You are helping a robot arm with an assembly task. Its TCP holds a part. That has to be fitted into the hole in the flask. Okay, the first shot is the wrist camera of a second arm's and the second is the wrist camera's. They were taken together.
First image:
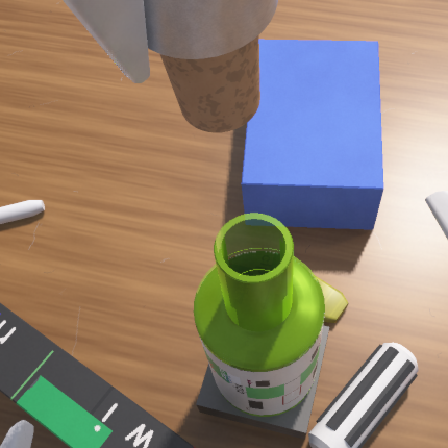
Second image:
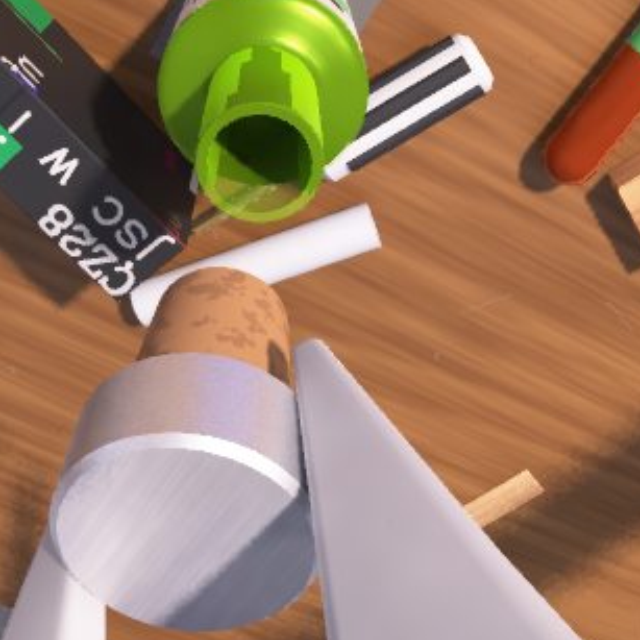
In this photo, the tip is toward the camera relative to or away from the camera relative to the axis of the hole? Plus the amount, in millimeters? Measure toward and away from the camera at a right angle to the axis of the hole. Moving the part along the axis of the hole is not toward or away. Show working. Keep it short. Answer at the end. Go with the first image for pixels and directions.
The first image: tip at (220, 99), hole at (253, 246)
The second image: tip at (221, 325), hole at (259, 164)
Let g be the gap along the axis, d the offset away from the first image's camera, and s the offset to the right in the first image
s ≈ -4.4 mm
In the first image it looks 33.7 mm out along the axis: 0.48 g + 0.88 d + 0.02 s = 33.7
In the second image it looks 22.0 mm out along the axis: 0.37 g - 0.93 d + 0.09 s = 22.0
Solving: g = 66.2 mm, d = 2.3 mm
Answer: Away, 2.3 mm
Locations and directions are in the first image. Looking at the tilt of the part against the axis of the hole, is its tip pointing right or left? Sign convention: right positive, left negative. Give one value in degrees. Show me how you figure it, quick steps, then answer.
Tip at (220, 99)
20 mm back along its center line: (207, 33)
If it were straight, that would be at (210, 30)
The difference has a component of 3.8 px left
At about 5.08 px/mm, that's 3.8 / 5.08 = 0.7 mm
Its tail end leans asin(0.7 / 20) = 2° that way, so its tip points right
Answer: 2
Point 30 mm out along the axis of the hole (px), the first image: (248, 195)
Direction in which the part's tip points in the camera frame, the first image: [0.08, 0.44, 0.90]
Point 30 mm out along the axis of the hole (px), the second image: (256, 229)
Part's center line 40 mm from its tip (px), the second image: (187, 530)
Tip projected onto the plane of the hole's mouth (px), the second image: (238, 151)
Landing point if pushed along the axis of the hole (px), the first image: (239, 242)
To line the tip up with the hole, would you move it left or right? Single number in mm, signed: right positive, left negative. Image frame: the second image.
4.2
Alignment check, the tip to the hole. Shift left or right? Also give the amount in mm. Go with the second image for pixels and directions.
Right, 4.2 mm
